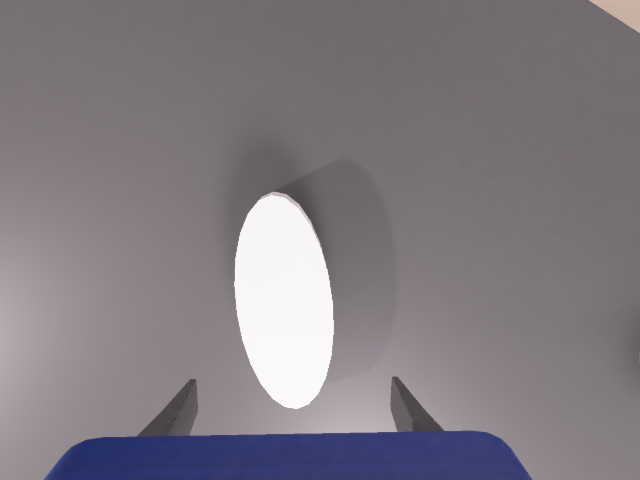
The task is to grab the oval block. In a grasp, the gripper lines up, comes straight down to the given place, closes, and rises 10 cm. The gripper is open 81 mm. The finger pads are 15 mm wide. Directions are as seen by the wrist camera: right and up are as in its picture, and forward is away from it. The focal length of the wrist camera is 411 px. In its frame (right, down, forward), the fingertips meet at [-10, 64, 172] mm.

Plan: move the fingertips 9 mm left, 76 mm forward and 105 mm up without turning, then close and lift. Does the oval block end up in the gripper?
No.
